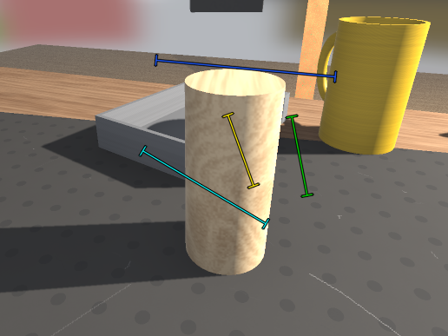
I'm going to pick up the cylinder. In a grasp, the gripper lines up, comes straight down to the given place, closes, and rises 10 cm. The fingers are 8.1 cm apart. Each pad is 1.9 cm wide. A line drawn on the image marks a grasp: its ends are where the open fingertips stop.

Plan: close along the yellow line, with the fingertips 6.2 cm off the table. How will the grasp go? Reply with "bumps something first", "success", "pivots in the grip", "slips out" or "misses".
success
